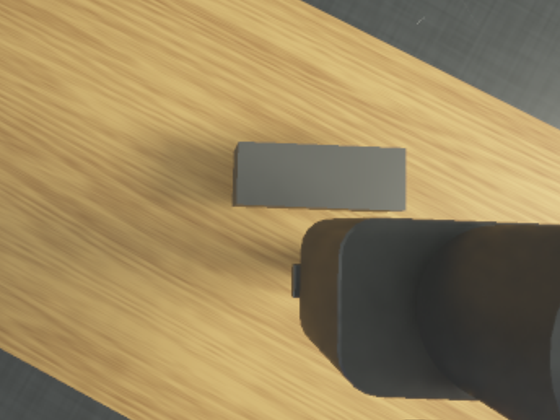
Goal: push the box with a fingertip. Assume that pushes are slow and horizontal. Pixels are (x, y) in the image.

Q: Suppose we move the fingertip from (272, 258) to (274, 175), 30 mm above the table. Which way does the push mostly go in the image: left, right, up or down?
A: up

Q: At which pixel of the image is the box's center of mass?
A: (313, 179)

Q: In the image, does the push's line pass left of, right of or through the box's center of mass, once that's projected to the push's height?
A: Left of it

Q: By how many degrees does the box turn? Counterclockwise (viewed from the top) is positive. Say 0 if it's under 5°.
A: -28
